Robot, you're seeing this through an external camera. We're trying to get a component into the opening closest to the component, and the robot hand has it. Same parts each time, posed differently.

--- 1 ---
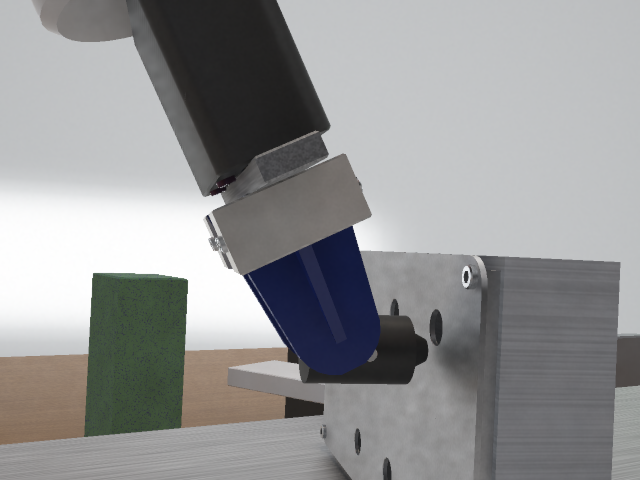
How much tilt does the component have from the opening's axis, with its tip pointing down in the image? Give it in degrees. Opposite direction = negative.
-0.1

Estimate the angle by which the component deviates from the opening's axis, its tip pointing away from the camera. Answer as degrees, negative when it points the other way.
0.1

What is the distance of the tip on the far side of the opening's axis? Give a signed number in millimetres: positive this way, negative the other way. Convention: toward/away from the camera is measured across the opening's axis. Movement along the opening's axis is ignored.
3
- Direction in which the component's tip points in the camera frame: [0.98, 0.05, 0.19]

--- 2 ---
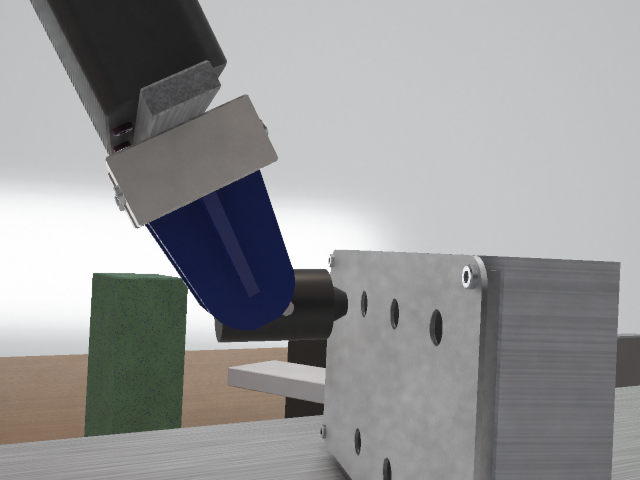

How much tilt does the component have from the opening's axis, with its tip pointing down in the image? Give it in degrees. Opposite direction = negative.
-2.8

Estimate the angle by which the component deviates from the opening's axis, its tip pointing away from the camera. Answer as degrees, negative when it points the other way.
3.8
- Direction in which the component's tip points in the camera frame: [0.97, 0.01, 0.26]
